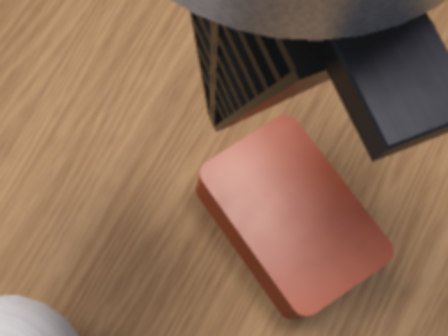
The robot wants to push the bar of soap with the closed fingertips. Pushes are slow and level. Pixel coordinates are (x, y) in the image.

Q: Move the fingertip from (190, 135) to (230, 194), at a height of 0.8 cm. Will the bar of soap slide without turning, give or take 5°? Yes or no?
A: No
